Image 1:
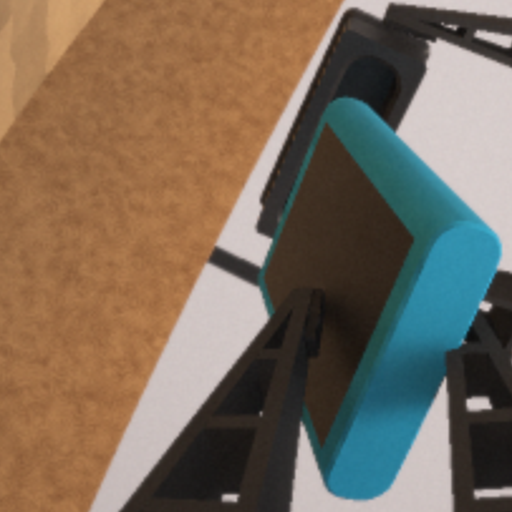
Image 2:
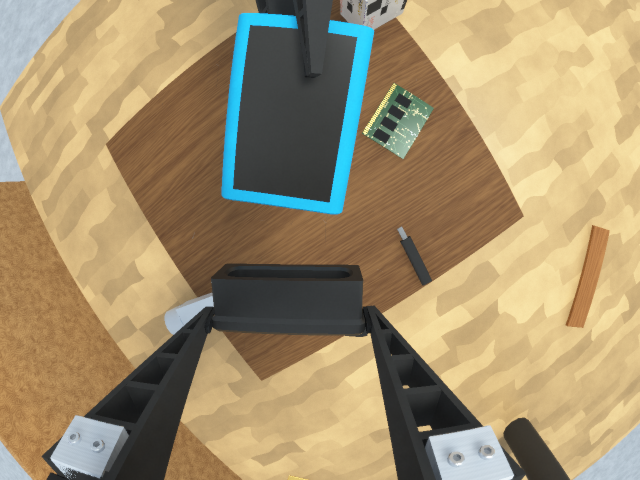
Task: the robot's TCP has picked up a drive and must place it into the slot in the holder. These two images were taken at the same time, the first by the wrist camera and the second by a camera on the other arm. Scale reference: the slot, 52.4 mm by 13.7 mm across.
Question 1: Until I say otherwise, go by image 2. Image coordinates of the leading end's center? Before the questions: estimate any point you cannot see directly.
(281, 202)
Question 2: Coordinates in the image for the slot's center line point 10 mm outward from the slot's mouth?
(287, 248)
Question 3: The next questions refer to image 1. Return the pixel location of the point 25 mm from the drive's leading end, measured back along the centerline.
(337, 245)
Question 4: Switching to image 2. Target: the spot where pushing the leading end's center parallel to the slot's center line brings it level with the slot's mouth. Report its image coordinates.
(283, 270)
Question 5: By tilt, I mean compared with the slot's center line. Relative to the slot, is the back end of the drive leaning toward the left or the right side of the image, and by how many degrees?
Toward the right side, 7 degrees
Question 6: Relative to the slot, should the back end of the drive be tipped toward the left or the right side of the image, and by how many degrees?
Toward the left side, 7 degrees
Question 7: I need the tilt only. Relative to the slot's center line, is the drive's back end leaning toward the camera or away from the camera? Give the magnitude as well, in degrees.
15 degrees toward
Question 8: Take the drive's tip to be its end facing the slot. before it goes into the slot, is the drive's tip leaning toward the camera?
no
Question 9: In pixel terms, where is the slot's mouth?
(287, 271)
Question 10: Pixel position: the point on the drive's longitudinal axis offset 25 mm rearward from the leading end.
(288, 143)
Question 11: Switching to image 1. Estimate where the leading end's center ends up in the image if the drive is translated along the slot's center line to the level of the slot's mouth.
(324, 155)
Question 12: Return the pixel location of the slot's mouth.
(337, 151)
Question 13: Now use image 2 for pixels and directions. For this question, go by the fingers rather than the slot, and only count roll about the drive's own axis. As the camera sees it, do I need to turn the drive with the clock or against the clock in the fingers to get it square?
against
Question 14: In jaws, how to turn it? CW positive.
-27°
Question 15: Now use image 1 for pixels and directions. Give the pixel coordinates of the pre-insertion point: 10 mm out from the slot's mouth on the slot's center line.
(334, 166)
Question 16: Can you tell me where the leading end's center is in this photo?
(314, 201)
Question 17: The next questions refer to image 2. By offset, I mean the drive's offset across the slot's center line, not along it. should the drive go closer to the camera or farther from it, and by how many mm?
closer to the camera, 3 mm
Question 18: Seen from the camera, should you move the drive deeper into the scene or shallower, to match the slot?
Shallower
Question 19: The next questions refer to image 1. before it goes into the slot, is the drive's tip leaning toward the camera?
no
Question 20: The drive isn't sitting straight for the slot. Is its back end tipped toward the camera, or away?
Toward
